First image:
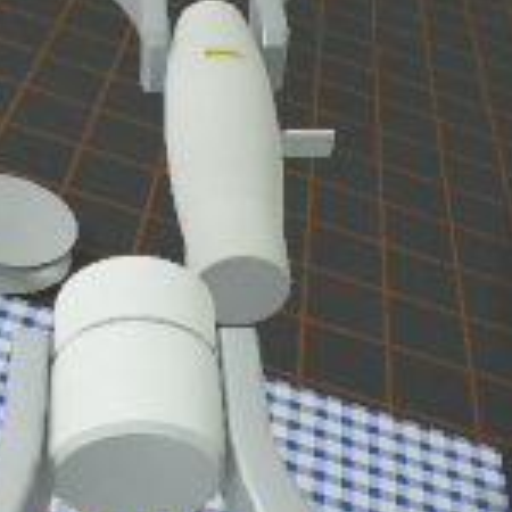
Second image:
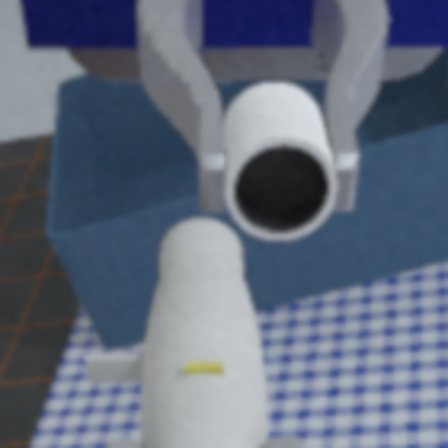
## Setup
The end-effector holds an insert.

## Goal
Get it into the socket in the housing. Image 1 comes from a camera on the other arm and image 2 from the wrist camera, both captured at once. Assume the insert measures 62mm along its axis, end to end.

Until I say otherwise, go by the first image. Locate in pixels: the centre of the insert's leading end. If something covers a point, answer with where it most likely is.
x=239, y=291

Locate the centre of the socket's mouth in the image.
x=134, y=313

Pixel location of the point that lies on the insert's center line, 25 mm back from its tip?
x=226, y=170

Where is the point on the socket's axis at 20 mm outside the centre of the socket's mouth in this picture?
x=132, y=203

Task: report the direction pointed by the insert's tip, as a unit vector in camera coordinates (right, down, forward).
[0.02, 0.75, -0.66]

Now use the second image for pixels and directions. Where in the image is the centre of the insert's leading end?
x=201, y=253

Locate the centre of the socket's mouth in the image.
x=281, y=190

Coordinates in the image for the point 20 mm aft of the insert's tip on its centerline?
x=202, y=322

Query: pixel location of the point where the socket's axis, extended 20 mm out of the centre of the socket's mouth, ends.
x=290, y=252

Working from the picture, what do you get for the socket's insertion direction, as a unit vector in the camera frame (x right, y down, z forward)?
[-0.03, -0.68, 0.74]

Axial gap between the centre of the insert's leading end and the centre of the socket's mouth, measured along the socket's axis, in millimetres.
9 mm

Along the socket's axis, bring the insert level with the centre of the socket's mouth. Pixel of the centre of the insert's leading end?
x=200, y=224

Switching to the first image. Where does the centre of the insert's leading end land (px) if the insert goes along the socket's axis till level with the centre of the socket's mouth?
x=246, y=346

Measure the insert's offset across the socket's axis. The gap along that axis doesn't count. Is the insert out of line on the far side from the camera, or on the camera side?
On the far side from the camera, 7 mm.

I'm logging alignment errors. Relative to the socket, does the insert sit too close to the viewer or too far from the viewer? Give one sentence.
It sits too far from the viewer.

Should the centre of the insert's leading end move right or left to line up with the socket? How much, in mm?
13 mm left

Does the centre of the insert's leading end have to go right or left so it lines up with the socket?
left

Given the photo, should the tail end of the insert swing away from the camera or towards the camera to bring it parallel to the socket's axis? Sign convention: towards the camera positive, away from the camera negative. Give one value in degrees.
0
